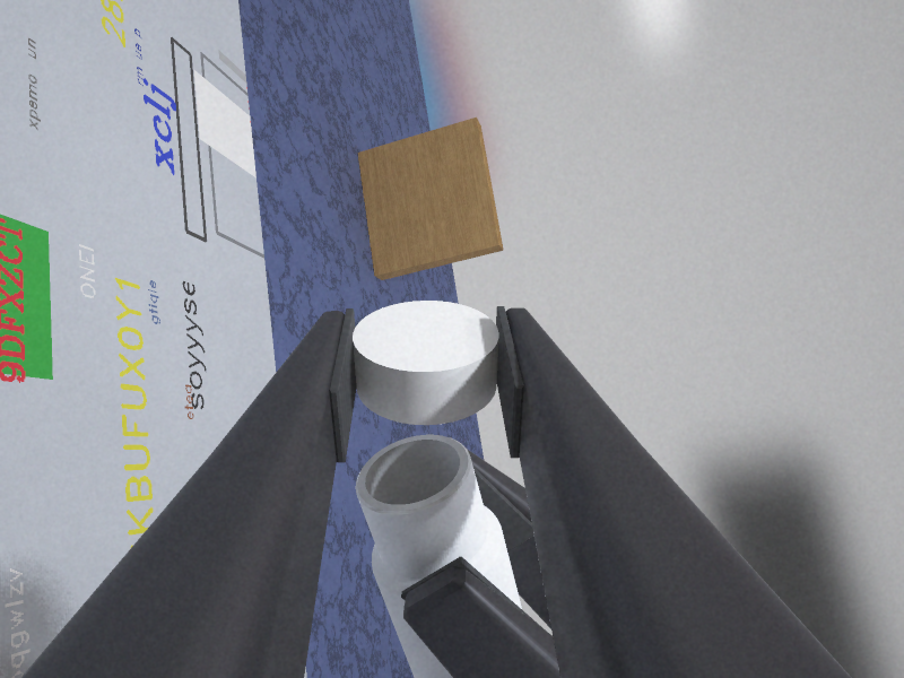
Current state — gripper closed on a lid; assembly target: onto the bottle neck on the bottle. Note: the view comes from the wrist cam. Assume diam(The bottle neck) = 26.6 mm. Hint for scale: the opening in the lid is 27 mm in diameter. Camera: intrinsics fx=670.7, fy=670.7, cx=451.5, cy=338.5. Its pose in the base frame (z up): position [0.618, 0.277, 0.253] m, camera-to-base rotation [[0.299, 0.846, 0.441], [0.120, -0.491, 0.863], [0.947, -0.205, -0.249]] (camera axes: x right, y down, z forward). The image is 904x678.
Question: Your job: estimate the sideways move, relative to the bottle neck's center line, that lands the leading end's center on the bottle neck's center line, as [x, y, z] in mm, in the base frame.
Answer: [-0.4, -12.9, -4.8]

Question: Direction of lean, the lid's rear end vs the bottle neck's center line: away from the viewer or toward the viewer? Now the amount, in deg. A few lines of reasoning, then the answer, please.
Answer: If it were straight, the lid would be seen about 60° from end-on
It's seen about 57° from end-on
Its rear end leans 60 - 57 = 3° toward the viewer, so its leading end points away from the viewer
=> toward, 3 degrees

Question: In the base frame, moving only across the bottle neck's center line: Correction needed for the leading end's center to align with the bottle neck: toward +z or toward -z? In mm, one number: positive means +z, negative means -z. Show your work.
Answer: Move to the right ≈ -8.8 mm, along [0.08, 0.33, 0.94]
Move away from the viewer ≈ -10.6 mm, along [-0.03, 0.94, -0.33]
z: -8.8 × 0.94 + -10.6 × -0.33 = -4.8 mm
=> -4.8

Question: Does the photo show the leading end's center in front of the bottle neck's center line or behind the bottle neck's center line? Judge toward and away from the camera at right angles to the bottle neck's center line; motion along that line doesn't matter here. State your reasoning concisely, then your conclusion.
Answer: Leading end at (426, 383), bottle neck at (412, 470)
Gap along the axis ≈ 14.0 mm
Pushed straight on, it lands at (440, 432)
Its miss has a component of 27.3 px away from the viewer
Scale that way ≈ 2.57 px/mm
Offset = 27.3 / 2.57 = 10.6 mm
=> behind

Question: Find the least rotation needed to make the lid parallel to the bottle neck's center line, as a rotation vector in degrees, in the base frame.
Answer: [0, -13, 0]

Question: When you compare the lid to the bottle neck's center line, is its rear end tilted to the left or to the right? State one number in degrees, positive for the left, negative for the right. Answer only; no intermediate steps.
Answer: -12

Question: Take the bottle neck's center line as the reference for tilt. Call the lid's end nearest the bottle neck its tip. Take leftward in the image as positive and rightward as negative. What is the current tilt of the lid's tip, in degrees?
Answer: 12°

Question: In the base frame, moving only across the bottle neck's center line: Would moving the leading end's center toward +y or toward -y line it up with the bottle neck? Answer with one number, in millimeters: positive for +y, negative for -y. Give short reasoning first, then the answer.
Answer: Move to the right ≈ -8.8 mm, along [0.08, 0.33, 0.94]
Move away from the viewer ≈ -10.6 mm, along [-0.03, 0.94, -0.33]
y: -8.8 × 0.33 + -10.6 × 0.94 = -12.9 mm
=> -12.9

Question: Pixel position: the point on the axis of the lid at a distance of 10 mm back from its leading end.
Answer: (426, 346)

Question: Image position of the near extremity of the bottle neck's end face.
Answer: (421, 506)

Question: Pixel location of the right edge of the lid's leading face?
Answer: (494, 375)

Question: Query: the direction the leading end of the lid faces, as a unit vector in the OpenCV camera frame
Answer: [0.00, 0.87, 0.49]

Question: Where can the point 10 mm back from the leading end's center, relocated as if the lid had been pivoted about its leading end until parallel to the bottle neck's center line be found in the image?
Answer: (416, 346)
